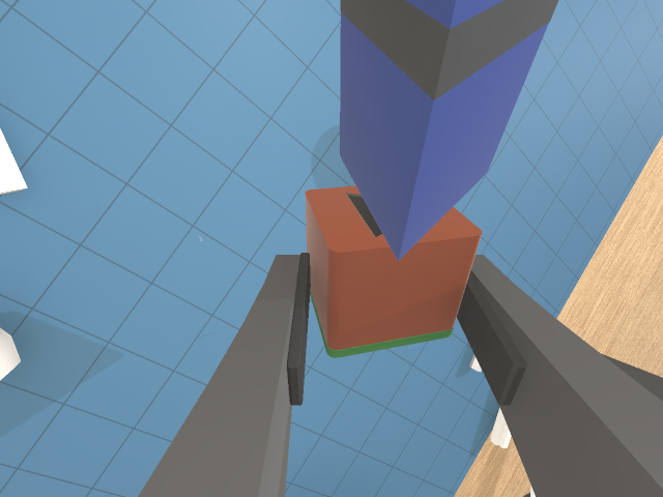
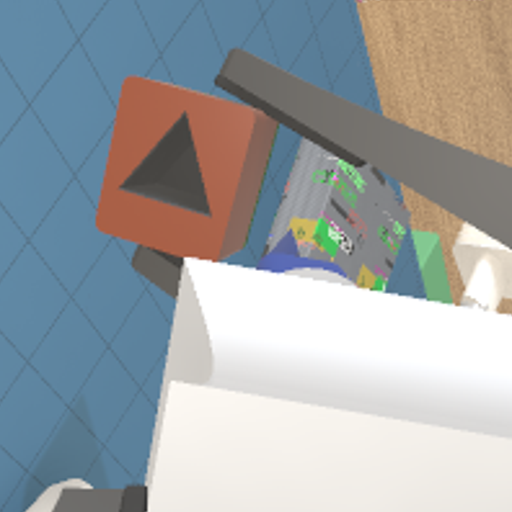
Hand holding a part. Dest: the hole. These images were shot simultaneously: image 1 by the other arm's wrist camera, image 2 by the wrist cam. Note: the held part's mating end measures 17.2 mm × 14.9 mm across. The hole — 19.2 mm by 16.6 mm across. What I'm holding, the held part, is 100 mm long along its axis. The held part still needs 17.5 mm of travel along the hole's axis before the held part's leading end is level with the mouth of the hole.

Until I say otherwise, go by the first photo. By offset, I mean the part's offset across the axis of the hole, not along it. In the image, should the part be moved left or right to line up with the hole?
Left
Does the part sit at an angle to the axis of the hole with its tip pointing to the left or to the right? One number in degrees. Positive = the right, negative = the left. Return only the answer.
-1.5
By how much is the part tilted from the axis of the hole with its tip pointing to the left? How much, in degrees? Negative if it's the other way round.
1.5
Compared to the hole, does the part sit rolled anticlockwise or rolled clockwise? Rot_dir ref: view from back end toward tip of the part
Anticlockwise
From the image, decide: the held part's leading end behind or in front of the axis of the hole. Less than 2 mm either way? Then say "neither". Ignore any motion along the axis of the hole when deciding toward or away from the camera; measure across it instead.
In front
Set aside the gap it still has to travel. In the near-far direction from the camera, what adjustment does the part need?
Move it farther from the camera.
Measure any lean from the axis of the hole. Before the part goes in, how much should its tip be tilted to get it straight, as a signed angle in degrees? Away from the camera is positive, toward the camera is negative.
-16.6°
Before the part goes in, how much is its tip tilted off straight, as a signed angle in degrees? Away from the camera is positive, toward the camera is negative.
+16.6°
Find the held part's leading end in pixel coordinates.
(406, 195)
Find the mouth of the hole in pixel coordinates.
(385, 209)
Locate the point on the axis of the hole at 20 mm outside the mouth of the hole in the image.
(396, 111)
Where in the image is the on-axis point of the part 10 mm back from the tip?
(423, 110)
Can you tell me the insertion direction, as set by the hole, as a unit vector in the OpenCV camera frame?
[-0.01, 0.84, 0.55]
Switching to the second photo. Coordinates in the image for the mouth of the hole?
(171, 173)
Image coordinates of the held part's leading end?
(278, 281)
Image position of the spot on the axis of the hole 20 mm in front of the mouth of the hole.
(139, 176)
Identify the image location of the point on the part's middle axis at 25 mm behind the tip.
(287, 331)
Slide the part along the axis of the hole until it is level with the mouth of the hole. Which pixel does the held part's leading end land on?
(293, 268)
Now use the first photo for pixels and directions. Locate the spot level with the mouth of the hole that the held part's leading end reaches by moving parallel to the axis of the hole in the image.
(388, 311)
